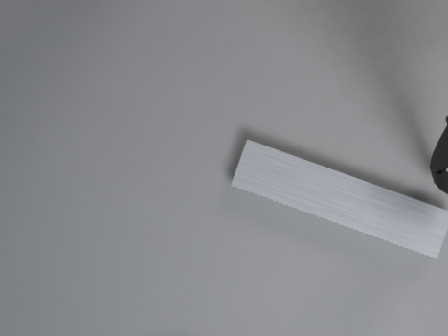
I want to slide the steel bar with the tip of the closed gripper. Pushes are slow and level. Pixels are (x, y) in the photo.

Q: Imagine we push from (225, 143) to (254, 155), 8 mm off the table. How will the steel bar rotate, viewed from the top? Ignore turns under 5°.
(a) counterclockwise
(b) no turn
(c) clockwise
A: b
